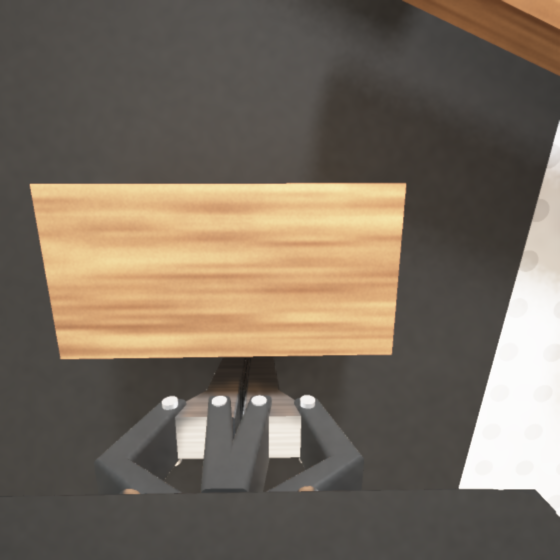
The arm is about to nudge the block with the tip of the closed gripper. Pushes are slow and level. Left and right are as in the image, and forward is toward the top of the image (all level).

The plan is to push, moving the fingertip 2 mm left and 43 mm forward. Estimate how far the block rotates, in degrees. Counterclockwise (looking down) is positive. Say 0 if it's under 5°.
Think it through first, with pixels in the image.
The push goes from [248, 373] to [239, 274].
In the image, it goes mostly up.
The center of mass is at [234, 262]. Projected to the push's height, it's at [238, 256].
The push's line passes through the center of mass.
Pushing up, through the center of mass, slides it with almost no turn.
Answer: 0
